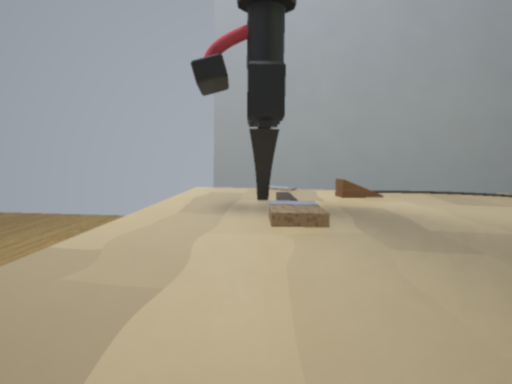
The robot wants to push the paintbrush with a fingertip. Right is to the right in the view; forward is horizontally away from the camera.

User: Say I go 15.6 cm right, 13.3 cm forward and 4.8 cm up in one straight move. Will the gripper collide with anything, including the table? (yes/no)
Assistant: no
